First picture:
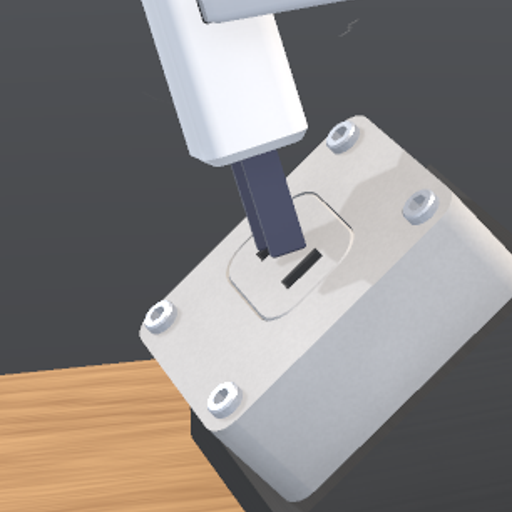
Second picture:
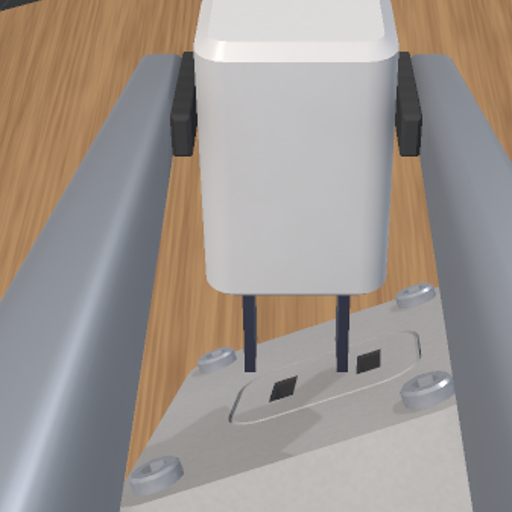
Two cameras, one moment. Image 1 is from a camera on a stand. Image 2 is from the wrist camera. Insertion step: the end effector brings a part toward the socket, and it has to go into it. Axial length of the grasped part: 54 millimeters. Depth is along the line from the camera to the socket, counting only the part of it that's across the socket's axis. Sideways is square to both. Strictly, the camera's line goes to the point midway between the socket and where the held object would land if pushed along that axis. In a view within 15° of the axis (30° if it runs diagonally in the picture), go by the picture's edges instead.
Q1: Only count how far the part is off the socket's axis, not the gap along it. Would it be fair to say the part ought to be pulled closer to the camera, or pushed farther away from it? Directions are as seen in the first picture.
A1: pushed

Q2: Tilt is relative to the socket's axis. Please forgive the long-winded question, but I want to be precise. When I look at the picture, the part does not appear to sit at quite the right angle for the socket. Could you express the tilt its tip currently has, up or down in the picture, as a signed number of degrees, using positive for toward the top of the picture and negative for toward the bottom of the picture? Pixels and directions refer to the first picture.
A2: -27.8°

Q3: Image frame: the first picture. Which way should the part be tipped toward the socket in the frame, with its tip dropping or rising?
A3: rising

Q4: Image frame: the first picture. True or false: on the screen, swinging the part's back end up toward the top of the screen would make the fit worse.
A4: True

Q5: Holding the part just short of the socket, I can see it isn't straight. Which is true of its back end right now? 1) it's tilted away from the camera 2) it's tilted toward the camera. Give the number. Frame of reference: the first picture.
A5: 1

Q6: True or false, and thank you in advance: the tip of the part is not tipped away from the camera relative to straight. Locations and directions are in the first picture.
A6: True

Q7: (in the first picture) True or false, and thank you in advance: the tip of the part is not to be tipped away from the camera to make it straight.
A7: False
